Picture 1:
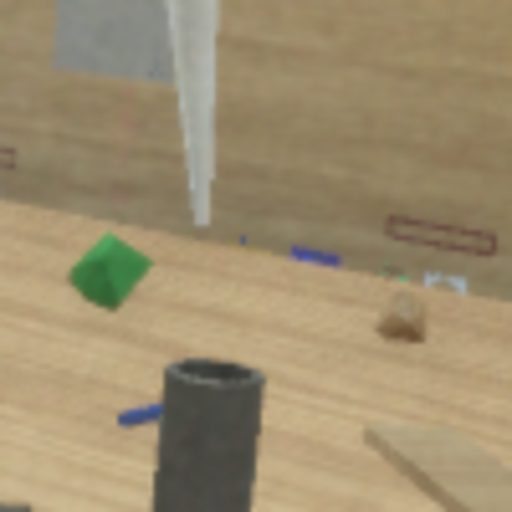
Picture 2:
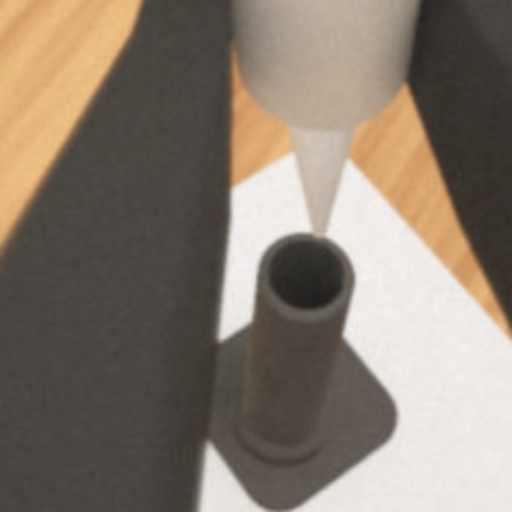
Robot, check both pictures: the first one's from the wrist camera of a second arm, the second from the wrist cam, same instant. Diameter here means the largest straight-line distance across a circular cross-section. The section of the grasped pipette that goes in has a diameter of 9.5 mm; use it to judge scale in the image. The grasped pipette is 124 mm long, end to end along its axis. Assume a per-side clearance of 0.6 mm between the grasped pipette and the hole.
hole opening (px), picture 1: (215, 370)
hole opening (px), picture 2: (306, 274)
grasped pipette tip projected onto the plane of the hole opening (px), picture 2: (307, 298)
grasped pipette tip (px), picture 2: (319, 230)
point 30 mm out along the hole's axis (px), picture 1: (237, 150)
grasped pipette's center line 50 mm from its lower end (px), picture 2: (322, 43)
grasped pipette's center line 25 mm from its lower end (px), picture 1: (193, 37)
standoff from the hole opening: 19.5 mm
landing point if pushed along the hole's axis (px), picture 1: (188, 367)
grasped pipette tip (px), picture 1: (202, 225)
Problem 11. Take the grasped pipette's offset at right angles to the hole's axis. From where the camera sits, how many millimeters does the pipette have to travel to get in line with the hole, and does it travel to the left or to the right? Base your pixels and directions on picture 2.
0.7 mm, to the left
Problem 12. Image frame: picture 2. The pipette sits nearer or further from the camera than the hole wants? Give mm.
Nearer, 3.6 mm.
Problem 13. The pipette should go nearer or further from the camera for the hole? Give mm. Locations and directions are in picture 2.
Further, 3.6 mm.
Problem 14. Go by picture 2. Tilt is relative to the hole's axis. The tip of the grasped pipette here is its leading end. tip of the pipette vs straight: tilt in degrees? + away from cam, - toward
+9°
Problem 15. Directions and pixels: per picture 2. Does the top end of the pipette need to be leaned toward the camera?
No
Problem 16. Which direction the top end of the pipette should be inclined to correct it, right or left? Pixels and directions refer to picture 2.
It should be inclined to the right.
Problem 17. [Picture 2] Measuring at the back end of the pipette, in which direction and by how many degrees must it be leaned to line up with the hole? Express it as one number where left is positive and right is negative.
-3°
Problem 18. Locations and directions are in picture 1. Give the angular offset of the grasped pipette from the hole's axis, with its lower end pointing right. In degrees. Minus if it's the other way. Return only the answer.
8
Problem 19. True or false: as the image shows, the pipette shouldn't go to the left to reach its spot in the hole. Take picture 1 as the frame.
True
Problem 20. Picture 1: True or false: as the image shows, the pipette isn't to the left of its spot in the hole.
False
